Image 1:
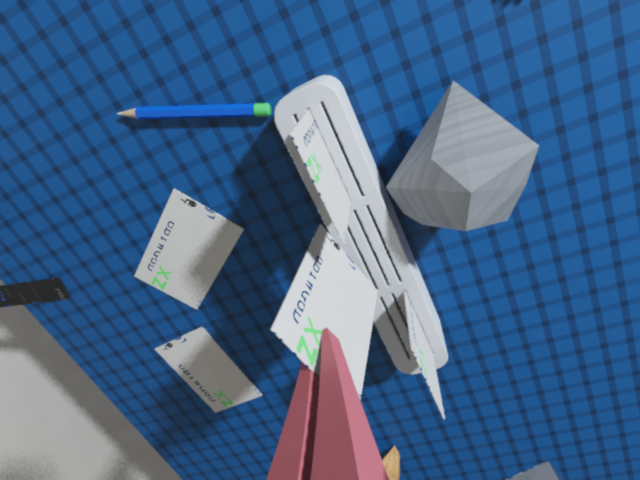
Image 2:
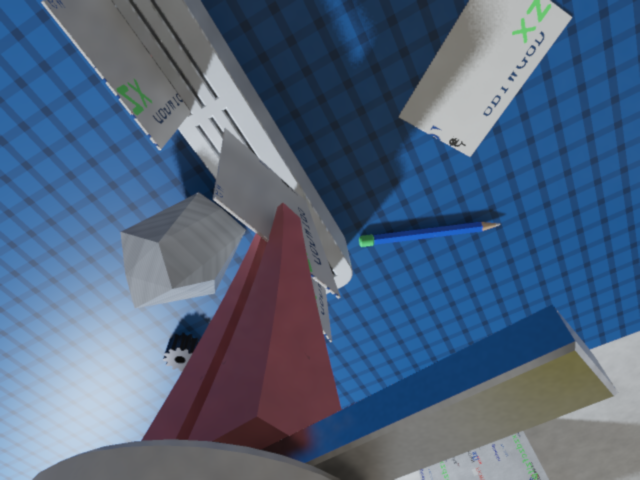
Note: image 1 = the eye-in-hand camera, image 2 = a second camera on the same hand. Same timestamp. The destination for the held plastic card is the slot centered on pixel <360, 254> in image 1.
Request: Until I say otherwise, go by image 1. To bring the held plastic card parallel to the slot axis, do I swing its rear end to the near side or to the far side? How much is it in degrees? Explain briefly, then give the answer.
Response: Tip at [349, 258]
50 mm back along its center line: [333, 315]
If it were straight, that would be at [344, 312]
The difference has a component of 4.4 px to the far side
At about 1.7 px/mm, that's 4.4 / 1.7 = 2.6 mm
Its rear end leans asin(2.6 / 50) = 3° that way, so its tip points to the near side
=> 3° to the near side
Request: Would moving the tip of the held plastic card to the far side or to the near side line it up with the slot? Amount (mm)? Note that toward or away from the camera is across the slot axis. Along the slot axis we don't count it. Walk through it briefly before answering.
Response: Image 1: tip at [349, 258], slot at [360, 254]
Image 2: tip at [267, 166], slot at [256, 157]
Let g be the gap along the axis, d the offset away from image 1's camera, and s the offset to the right in image 1
s ≈ -5.9 mm
In image 1 it looks 2.7 mm out along the axis: 0.49 g + 0.87 d + 0.02 s = 2.7
In image 2 it looks 3.3 mm out along the axis: 0.35 g - 0.89 d + 0.28 s = 3.3
Solving: g = 9.2 mm, d = -1.9 mm
=> 1.9 mm to the far side
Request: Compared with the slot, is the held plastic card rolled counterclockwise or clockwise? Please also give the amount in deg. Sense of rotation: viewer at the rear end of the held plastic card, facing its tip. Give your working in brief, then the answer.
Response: Across its tip, its midline runs from [321, 225] to [375, 289]
Matched to the slot, that would run from [331, 221] to [366, 293]
So it's rolled about 14° counterclockwise
=> 14° counterclockwise
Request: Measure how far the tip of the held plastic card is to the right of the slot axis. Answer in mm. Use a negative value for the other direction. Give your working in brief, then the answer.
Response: Tip at [349, 258], slot at [360, 254]
Gap along the axis ≈ 9.2 mm
Pushed straight in, it lands at [350, 250]
Its miss has a component of 10.0 px left
Scale that way ≈ 1.68 px/mm
Offset = 10.0 / 1.68 = 6.0 mm
=> -6.0
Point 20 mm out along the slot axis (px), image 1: [359, 272]
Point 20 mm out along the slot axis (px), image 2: [253, 171]
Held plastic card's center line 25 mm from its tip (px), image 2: [270, 184]
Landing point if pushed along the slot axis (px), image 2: [268, 160]
